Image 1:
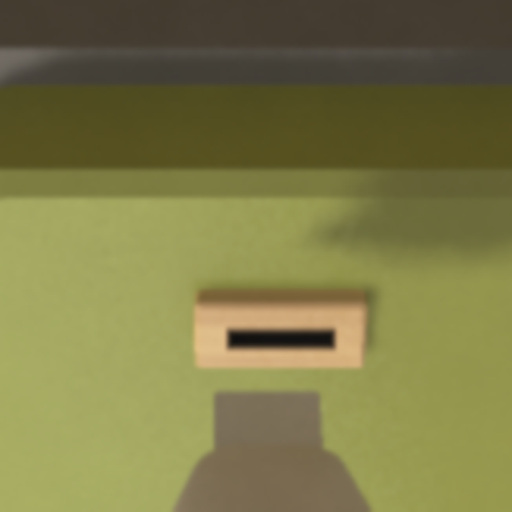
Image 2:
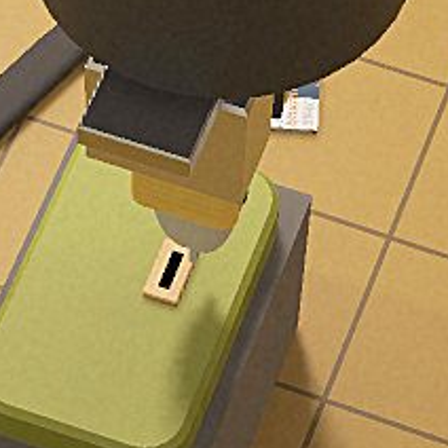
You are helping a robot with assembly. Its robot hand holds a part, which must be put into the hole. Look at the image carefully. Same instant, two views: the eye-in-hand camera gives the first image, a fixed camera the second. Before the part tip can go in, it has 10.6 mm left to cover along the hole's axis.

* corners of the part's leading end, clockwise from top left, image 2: (201, 231), (208, 233), (195, 263), (189, 261)
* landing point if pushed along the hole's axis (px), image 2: (197, 272)
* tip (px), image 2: (198, 247)
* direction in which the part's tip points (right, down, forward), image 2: [-0.01, 0.57, 0.82]
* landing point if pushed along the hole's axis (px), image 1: (263, 294)
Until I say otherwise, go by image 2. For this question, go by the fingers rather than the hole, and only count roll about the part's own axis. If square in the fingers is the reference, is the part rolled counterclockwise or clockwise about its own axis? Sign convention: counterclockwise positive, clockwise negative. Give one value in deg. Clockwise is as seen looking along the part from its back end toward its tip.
0
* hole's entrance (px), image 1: (280, 339)
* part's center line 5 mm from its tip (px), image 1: (268, 451)
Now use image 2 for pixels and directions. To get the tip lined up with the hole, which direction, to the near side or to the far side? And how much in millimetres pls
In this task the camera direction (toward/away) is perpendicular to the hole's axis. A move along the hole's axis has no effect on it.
0.2 mm to the far side
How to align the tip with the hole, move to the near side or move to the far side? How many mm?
0.2 mm to the far side
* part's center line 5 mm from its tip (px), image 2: (199, 235)
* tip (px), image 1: (266, 397)
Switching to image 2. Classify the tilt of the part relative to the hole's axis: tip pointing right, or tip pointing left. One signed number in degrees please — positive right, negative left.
0
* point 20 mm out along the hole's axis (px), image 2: (172, 223)
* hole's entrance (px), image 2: (171, 270)
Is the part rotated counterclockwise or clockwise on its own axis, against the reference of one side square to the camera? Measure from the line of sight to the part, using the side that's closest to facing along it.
clockwise
